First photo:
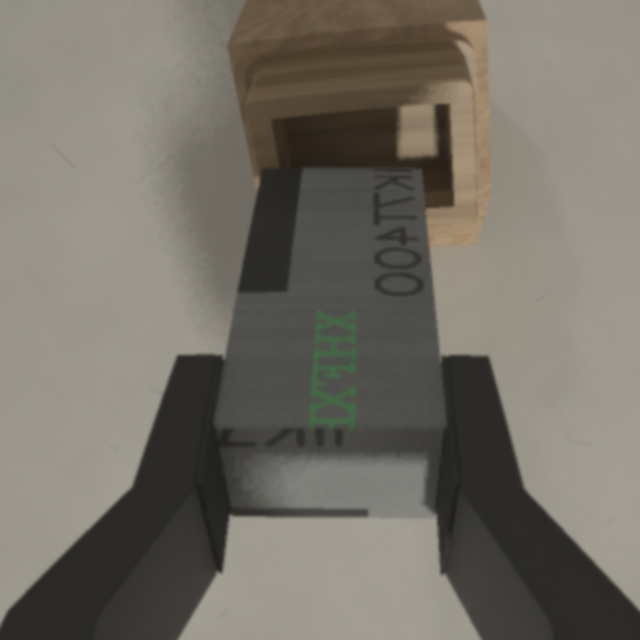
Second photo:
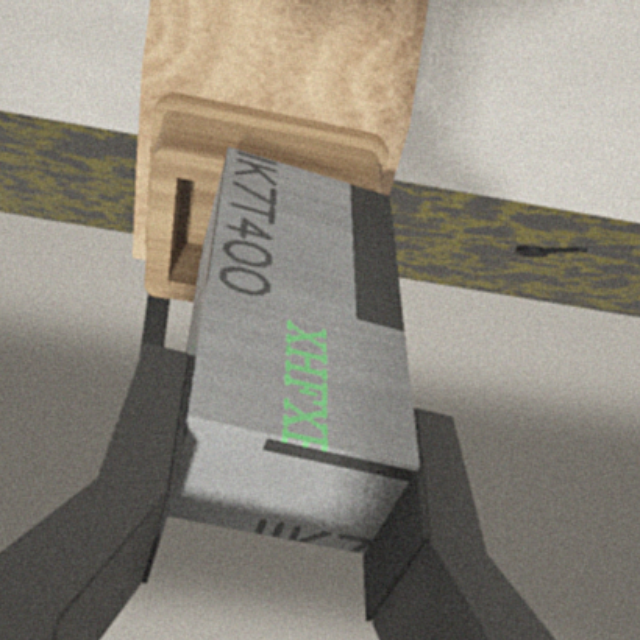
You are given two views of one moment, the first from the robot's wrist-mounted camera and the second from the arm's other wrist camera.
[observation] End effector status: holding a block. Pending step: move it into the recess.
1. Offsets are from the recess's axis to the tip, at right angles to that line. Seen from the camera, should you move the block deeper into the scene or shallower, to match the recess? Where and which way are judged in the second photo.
Deeper
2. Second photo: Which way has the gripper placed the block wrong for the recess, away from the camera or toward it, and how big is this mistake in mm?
Toward the camera, 8.5 mm.
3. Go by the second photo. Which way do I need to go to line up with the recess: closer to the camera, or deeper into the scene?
Deeper into the scene.
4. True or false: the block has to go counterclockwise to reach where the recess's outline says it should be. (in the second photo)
True.
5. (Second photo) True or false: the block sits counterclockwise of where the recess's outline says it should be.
False.
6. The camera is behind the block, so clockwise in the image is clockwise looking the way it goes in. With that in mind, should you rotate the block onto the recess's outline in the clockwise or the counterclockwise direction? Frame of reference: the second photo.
Rotate it in the counterclockwise direction.
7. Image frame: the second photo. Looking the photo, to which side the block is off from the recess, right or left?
Right
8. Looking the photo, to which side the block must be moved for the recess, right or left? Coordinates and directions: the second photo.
Left
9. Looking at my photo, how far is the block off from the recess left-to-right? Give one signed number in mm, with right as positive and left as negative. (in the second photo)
+6.7 mm
